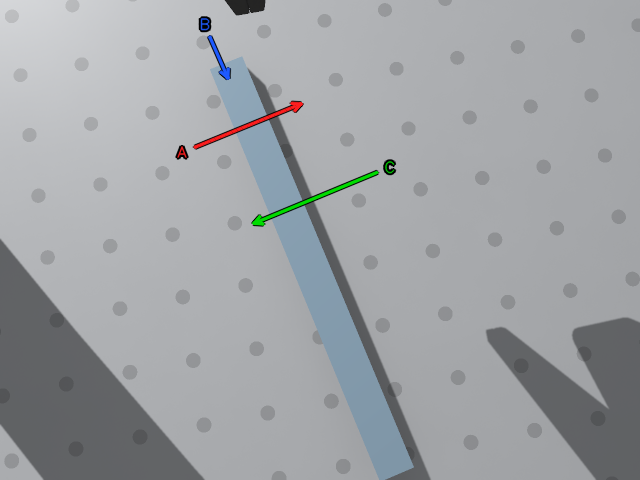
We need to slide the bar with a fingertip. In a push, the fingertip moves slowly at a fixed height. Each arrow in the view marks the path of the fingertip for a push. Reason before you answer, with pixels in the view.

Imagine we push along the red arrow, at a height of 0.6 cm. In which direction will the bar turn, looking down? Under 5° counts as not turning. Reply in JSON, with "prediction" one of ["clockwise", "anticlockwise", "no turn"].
Center of mass: (309, 263)
Path: (195, 147) to (300, 103)
Looking along the push, its line passes 8.7 cm left of the center of mass.
Pushing on the left turns it clockwise.
Answer: {"prediction": "clockwise"}
